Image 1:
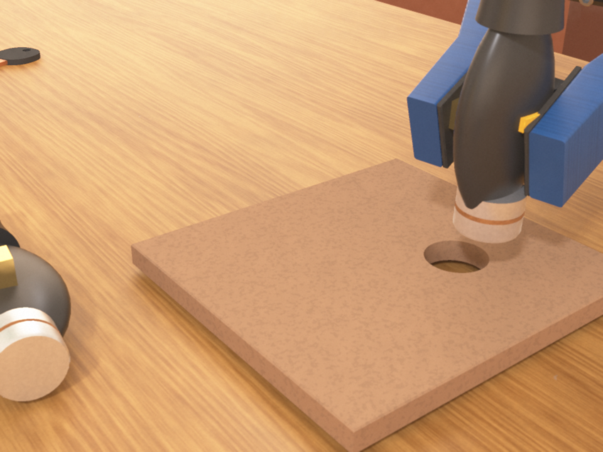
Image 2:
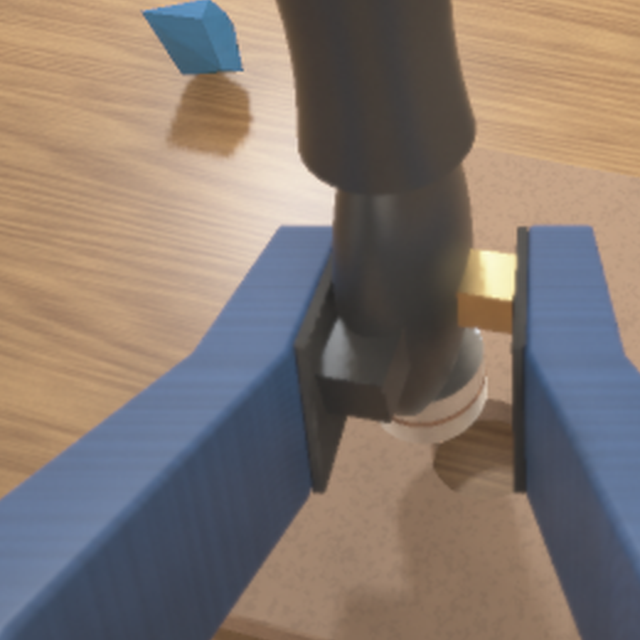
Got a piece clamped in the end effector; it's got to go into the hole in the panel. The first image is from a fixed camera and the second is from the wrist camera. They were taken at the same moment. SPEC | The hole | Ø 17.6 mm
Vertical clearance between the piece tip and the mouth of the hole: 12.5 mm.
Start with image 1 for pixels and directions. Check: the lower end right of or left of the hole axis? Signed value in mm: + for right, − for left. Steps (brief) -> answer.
Lower end at [486, 226], hole at [456, 256]
Gap along the axis ≈ 12.5 mm
Pushed straight in, it lands at [481, 268]
Its miss has a component of 26.1 px right
Scale that way ≈ 3.82 px/mm
Offset = 26.1 / 3.82 = 6.8 mm
So: +6.8
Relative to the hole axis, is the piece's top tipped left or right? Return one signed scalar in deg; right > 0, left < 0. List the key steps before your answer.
Lower end at [486, 226]
50 mm back along its center line: [517, 35]
If it were straight, that would be at [509, 34]
The difference has a component of 7.1 px right
At about 4.49 px/mm, that's 7.1 / 4.49 = 1.6 mm
Its top leans asin(1.6 / 50) = 2° that way, so its lower end points left
So: +2
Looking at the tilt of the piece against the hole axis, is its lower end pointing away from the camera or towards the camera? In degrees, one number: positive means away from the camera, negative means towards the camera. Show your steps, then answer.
If it were straight, the piece would be seen about 63° from end-on
It's seen about 62° from end-on
Its top leans 63 - 62 = 1° towards the camera, so its lower end points away from the camera
So: +1
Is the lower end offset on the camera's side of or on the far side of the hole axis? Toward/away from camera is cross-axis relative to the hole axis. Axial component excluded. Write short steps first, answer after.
Image 1: lower end at [486, 226], hole at [456, 256]
Image 2: lower end at [429, 394], hole at [485, 447]
Let g be the gap along the axis, d the offset away from image 1's camera, and s the offset to the right in image 1
s ≈ 6.8 mm
In image 1 it looks 8.3 mm out along the axis: 0.87 g + 0.49 d - 0.01 s = 8.3
In image 2 it looks 7.9 mm out along the axis: 0.49 g - 0.8 d - 0.34 s = 7.9
Solving: g = 12.5 mm, d = -5.1 mm
So: Camera's side
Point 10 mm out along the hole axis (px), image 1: [459, 223]
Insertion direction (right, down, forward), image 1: [0.00, 0.88, 0.47]
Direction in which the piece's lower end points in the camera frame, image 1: [-0.03, 0.87, 0.49]
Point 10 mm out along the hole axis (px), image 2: [485, 413]
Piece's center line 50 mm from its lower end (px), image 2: [390, 152]
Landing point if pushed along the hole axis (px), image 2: [433, 437]
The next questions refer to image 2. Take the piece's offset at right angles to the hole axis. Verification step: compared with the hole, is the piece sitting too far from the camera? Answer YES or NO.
YES
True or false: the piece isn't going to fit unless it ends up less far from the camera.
True
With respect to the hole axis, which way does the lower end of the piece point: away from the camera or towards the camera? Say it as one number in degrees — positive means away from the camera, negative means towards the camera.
0
